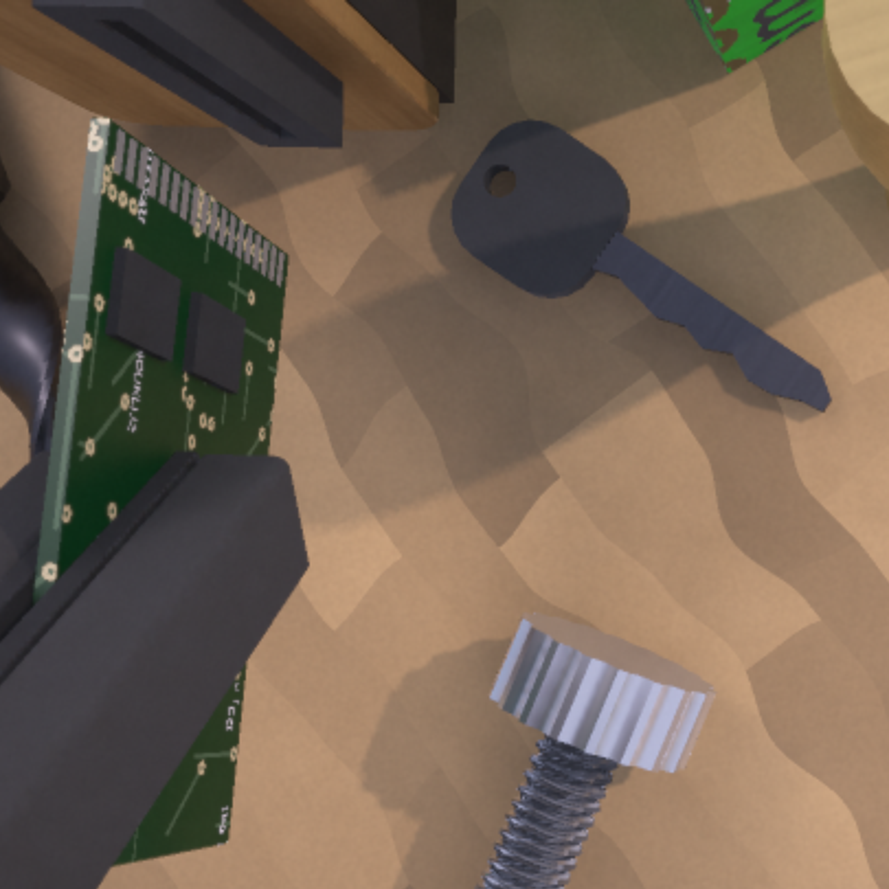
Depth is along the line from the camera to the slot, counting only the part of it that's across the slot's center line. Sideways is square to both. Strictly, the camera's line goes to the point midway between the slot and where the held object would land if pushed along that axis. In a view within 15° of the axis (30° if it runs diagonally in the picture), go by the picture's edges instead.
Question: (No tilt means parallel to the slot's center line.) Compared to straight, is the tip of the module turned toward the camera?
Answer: No

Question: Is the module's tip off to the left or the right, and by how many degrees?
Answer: The right, 4°

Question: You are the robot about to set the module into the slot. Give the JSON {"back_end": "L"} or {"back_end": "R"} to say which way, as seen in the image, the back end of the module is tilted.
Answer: {"back_end": "L"}

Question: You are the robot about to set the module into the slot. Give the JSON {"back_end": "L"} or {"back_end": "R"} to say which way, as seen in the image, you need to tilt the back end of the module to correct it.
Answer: {"back_end": "R"}
